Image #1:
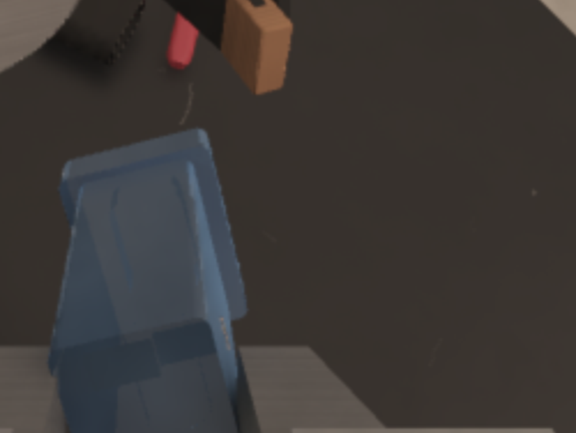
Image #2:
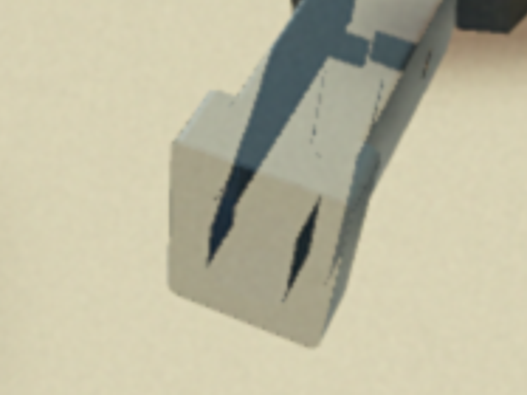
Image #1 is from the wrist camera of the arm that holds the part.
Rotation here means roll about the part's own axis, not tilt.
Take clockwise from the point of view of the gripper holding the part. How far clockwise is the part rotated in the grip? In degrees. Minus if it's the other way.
-14
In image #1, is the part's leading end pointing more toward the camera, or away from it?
away
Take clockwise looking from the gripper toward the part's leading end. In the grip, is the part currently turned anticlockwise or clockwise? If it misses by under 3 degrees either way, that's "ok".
anticlockwise
